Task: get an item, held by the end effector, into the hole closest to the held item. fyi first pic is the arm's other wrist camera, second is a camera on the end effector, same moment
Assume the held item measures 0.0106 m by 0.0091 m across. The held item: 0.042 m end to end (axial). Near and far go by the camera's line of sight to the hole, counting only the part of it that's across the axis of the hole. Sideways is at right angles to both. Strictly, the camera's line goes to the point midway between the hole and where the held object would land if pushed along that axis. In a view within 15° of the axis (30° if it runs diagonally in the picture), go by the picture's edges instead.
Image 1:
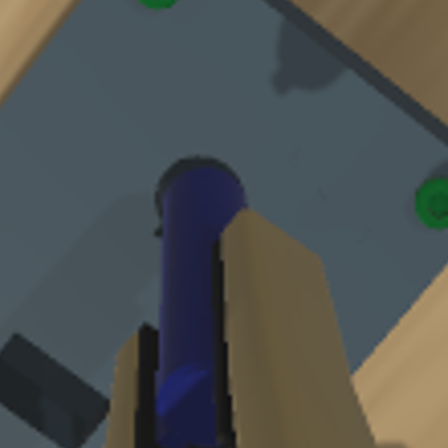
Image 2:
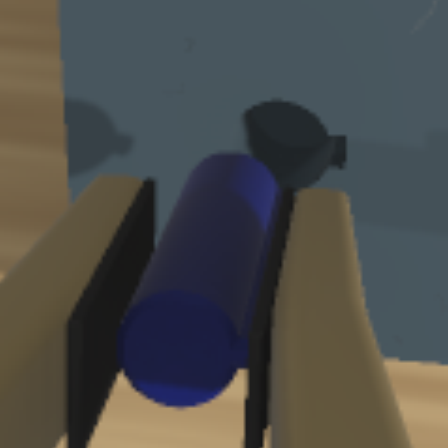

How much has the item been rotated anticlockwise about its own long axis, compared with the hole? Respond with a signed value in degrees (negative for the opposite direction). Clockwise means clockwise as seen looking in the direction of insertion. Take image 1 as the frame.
-1.0
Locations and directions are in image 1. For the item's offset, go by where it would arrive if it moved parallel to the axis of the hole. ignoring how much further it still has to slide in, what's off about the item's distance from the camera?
it's too close
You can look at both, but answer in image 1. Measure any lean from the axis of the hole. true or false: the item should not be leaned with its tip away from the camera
false
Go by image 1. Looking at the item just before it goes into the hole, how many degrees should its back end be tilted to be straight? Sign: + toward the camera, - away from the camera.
+8.5°
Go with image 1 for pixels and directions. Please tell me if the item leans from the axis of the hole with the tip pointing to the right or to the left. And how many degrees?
left, 8.9 deg
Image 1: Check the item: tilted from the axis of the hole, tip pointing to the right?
no
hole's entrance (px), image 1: (200, 199)
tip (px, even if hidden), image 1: (205, 203)
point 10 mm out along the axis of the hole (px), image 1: (191, 223)
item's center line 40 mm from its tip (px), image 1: (208, 399)
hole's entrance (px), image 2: (280, 147)
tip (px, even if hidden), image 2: (231, 195)
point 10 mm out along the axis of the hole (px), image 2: (263, 191)
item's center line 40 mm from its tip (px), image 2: (179, 345)
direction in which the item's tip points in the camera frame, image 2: [0.06, -0.30, 0.95]
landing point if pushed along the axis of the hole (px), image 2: (251, 147)
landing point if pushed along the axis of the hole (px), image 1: (214, 178)
